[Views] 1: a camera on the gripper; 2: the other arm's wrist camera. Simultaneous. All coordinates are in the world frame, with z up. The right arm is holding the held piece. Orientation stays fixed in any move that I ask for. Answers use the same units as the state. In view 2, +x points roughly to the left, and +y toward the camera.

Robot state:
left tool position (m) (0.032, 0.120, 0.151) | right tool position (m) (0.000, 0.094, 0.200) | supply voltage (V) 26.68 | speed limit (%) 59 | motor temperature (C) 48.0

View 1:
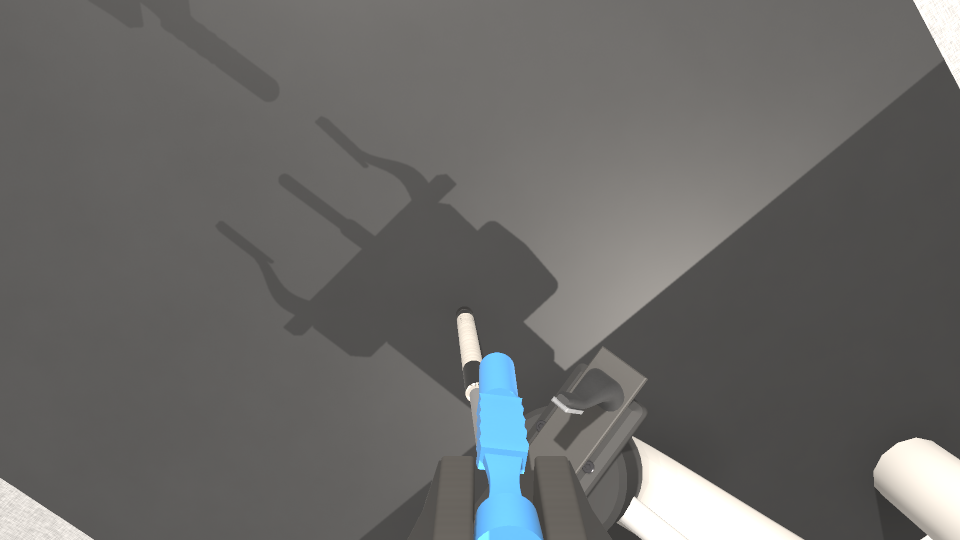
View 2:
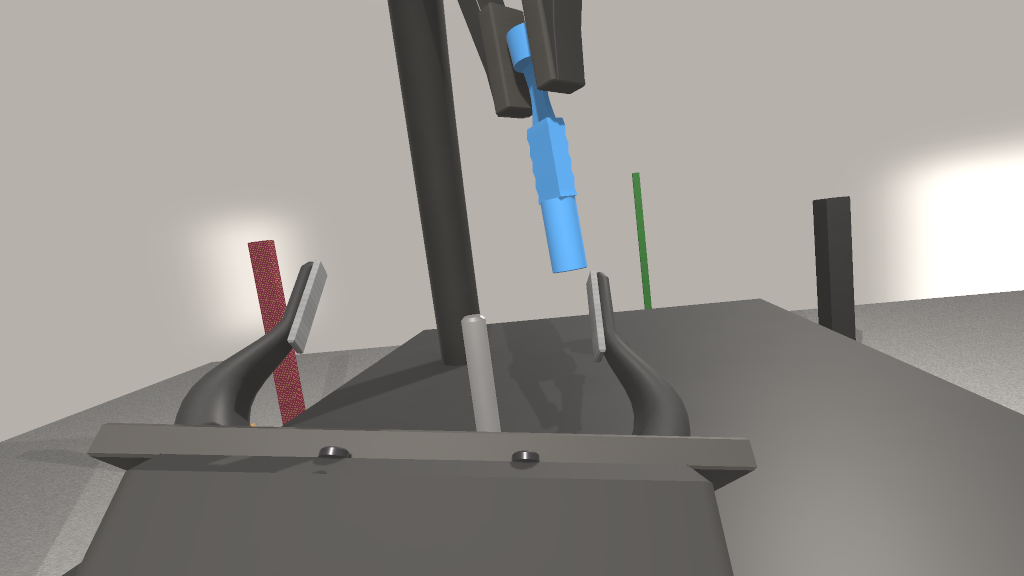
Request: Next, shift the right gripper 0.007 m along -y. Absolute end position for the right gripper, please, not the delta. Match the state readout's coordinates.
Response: (0.000, 0.087, 0.200)
